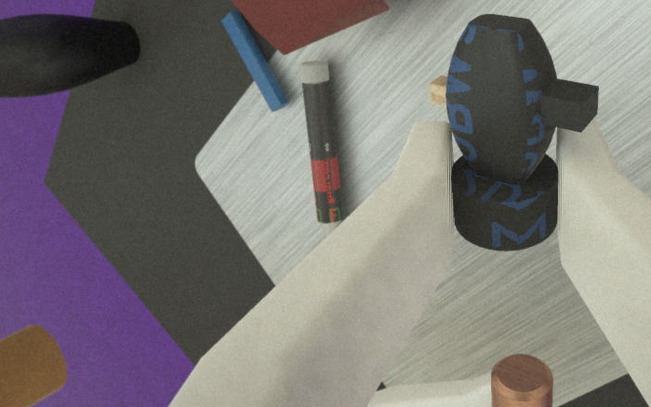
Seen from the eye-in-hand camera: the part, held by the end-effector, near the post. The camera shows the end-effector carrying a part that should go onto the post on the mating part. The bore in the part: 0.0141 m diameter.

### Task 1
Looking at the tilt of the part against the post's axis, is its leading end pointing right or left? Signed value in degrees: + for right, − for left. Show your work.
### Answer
Leading end at [505, 218]
30 mm back along its center line: [501, 81]
If it were straight, that would be at [503, 75]
The difference has a component of 2.0 px left
At about 5.68 px/mm, that's 2.0 / 5.68 = 0.4 mm
Its rear end leans asin(0.4 / 30) = 1° that way, so its leading end points right
Answer: 1

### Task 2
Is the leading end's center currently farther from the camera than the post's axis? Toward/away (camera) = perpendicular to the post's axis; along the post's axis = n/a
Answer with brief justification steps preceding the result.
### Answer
Leading end at [505, 218], post at [521, 372]
Gap along the axis ≈ 39.0 mm
Pushed straight on, it lands at [507, 367]
Its miss has a component of 4.1 px farther from the camera
Scale that way ≈ 3.41 px/mm
Offset = 4.1 / 3.41 = 1.2 mm
Answer: Yes

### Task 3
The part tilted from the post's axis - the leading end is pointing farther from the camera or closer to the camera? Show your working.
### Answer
Leading end at [505, 218]
30 mm back along its center line: [501, 81]
If it were straight, that would be at [503, 75]
The difference has a component of 4.9 px closer to the camera
At about 1.95 px/mm, that's 4.9 / 1.95 = 2.5 mm
Its rear end leans asin(2.5 / 30) = 5° that way, so its leading end points farther from the camera
Answer: Farther

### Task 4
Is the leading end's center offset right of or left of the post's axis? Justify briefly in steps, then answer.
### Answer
Leading end at [505, 218], post at [521, 372]
Gap along the axis ≈ 39.0 mm
Pushed straight on, it lands at [507, 367]
Its miss has a component of 14.5 px left
Scale that way ≈ 4.54 px/mm
Offset = 14.5 / 4.54 = 3.2 mm
Answer: Left

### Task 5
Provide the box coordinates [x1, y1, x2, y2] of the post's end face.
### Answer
[496, 354, 547, 391]

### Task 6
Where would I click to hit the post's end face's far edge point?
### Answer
[521, 353]

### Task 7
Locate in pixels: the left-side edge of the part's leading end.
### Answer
[454, 218]
